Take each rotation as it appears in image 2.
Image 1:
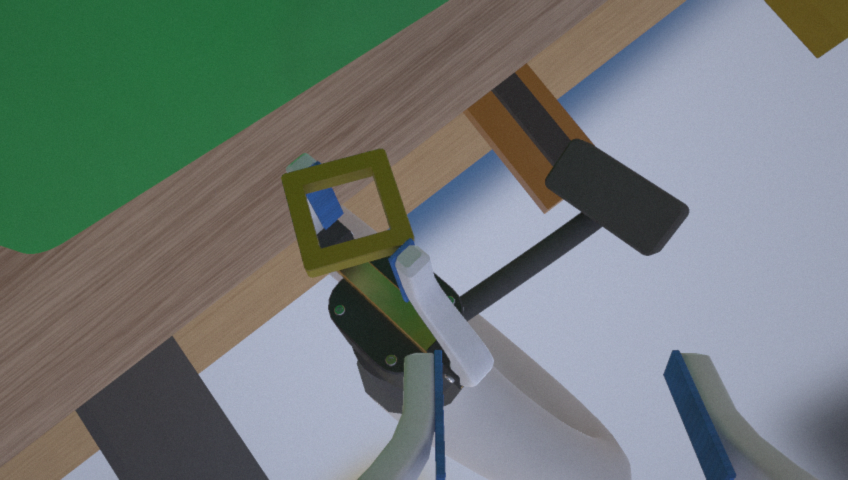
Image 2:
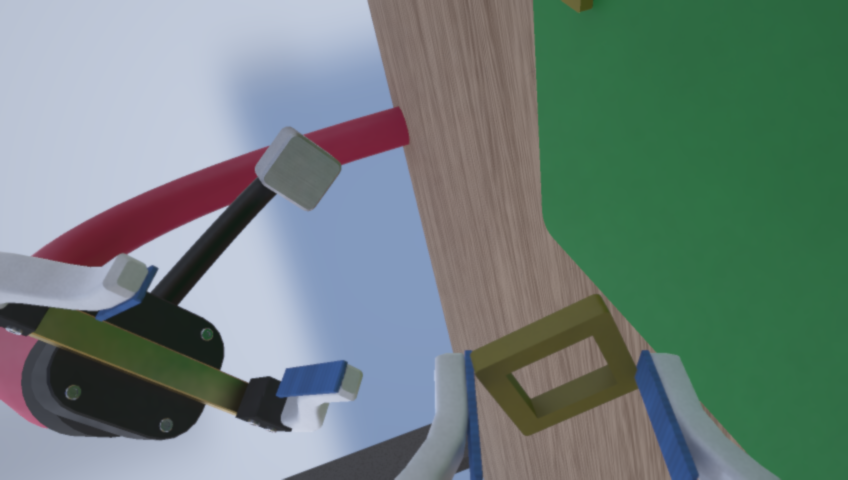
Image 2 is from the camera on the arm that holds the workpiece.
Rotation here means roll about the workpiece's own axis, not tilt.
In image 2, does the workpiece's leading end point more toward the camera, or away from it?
away
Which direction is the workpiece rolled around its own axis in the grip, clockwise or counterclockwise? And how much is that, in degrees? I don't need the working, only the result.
counterclockwise, 28°
